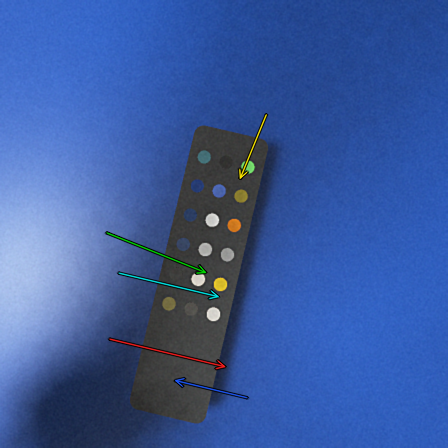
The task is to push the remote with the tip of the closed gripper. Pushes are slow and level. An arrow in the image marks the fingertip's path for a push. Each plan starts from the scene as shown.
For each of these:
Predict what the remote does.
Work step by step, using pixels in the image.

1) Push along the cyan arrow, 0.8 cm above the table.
Center of mass: [201, 270]
Path: [118, 273] to [217, 296]
Looking along the push, its line passes 1.2 cm right of the center of mass.
Pushing on the right turns it counterclockwise.
Answer: It slides, and turns counterclockwise by about 25° (seen from above).

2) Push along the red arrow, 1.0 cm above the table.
Center of mass: [201, 270]
Path: [109, 339] to [224, 366]
Looking along the push, its line passes 4.7 cm right of the center of mass.
Pushing on the right turns it counterclockwise.
Answer: It slides, and turns counterclockwise by about 30° (seen from above).
